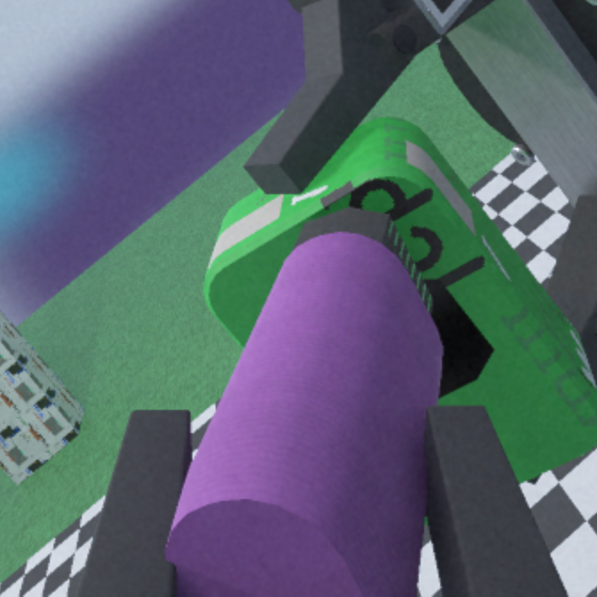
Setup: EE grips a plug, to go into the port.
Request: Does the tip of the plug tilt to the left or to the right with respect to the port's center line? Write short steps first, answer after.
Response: Tip at (373, 269)
30 mm back along its center line: (329, 430)
If it were straight, that would be at (371, 451)
The difference has a component of 41.2 px to the left
At about 9.89 px/mm, that's 41.2 / 9.89 = 4.2 mm
Its tail end leans asin(4.2 / 30) = 8° that way, so its tip points to the right
Final answer: Right
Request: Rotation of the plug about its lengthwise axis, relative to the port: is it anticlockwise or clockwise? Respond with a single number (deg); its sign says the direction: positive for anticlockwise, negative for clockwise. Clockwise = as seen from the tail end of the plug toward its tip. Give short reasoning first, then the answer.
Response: Across its tip, its midline runs from (335, 281) to (411, 256)
Matched to the port, that would run from (339, 286) to (408, 250)
So it's rolled about 9° clockwise
Final answer: -9
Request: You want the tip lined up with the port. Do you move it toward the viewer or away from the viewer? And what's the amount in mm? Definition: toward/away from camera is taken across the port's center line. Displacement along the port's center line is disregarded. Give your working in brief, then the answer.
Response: Tip at (373, 269), port at (430, 334)
Gap along the axis ≈ 2.8 mm
Pushed straight in, it lands at (373, 256)
Its miss has a component of 77.2 px toward the viewer
Scale that way ≈ 6.13 px/mm
Offset = 77.2 / 6.13 = 12.6 mm
Final answer: Away, 12.6 mm
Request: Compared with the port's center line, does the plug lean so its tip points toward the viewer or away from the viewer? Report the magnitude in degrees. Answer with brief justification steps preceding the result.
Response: Tip at (373, 269)
30 mm back along its center line: (329, 430)
If it were straight, that would be at (371, 451)
The difference has a component of 16.9 px toward the viewer
At about 8.02 px/mm, that's 16.9 / 8.02 = 2.1 mm
Its tail end leans asin(2.1 / 30) = 4° that way, so its tip points away from the viewer
Final answer: Away, 4°
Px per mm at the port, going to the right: 7.2
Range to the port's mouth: 13.1 cm
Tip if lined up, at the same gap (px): (431, 348)
